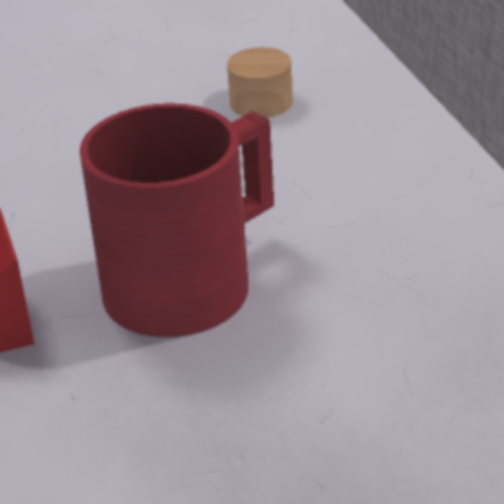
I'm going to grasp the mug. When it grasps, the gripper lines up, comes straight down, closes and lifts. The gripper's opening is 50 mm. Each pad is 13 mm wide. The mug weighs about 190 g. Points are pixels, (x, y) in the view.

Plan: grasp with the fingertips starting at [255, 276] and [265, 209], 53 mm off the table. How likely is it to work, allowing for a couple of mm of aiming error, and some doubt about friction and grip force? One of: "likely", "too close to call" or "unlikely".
unlikely
